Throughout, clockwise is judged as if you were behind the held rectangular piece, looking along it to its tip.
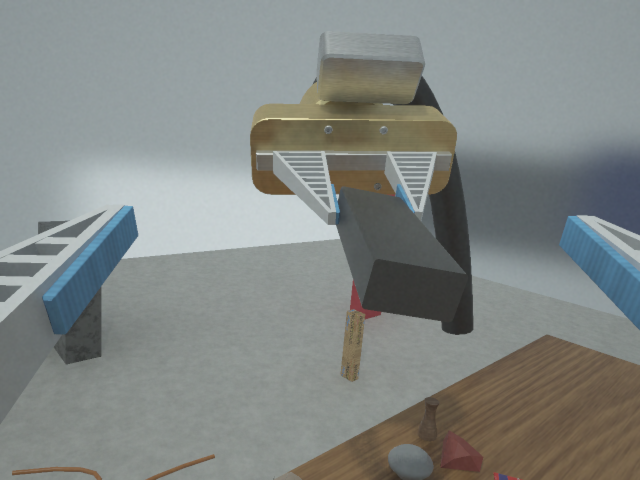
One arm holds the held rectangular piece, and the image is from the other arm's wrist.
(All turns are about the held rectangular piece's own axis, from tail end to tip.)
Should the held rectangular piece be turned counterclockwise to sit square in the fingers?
no
